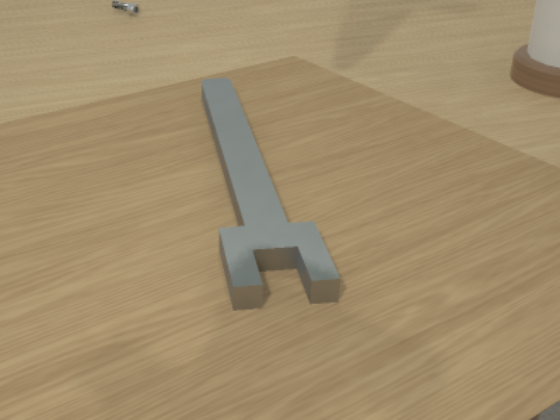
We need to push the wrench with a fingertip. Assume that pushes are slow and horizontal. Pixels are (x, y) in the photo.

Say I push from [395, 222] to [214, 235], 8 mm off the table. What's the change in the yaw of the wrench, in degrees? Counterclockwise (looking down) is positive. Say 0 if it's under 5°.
-20
